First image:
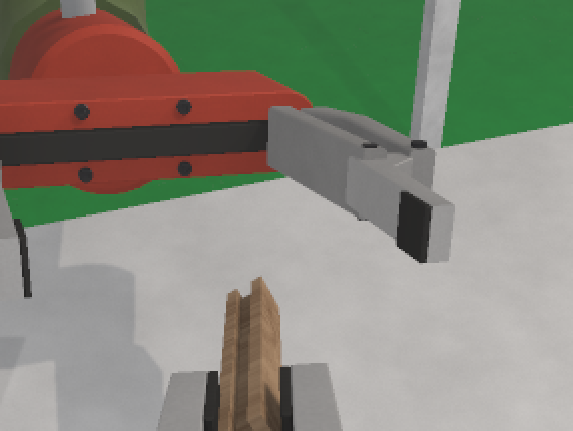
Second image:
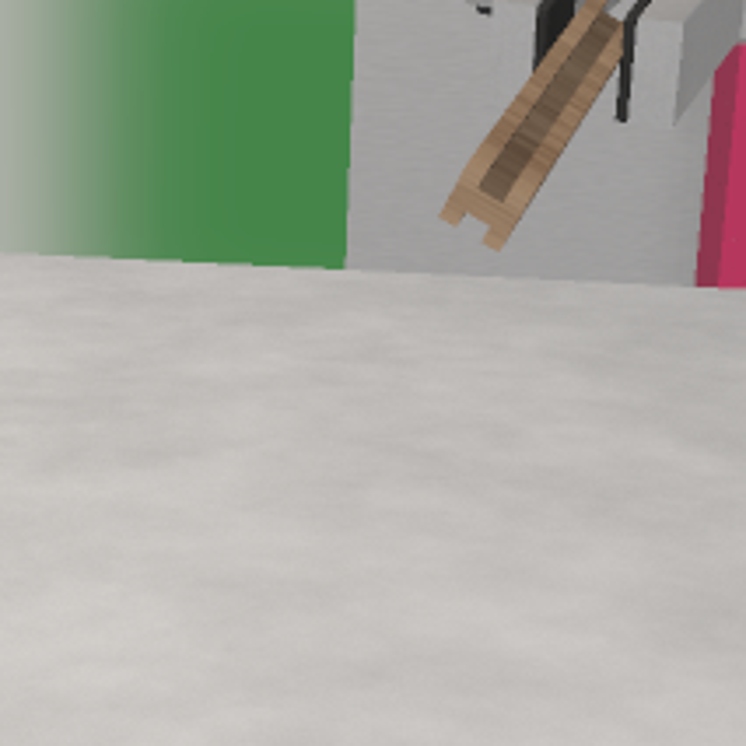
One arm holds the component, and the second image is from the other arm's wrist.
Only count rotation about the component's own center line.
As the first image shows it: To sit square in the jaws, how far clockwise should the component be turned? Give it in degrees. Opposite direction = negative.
24

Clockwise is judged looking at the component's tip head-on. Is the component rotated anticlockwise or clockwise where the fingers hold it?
clockwise

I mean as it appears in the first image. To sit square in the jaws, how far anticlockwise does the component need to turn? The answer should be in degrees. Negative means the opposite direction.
-24

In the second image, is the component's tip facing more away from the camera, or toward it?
toward
